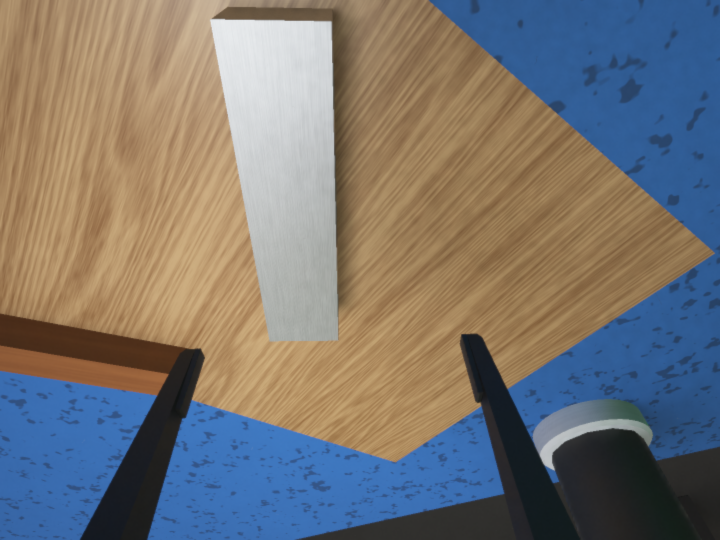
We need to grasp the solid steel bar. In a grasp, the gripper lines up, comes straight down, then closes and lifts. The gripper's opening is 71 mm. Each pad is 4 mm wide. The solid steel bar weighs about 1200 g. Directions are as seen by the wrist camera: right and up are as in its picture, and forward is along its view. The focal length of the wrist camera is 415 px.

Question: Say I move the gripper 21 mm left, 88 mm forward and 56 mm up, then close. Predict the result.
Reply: It's held firmly, and lifts cleanly.
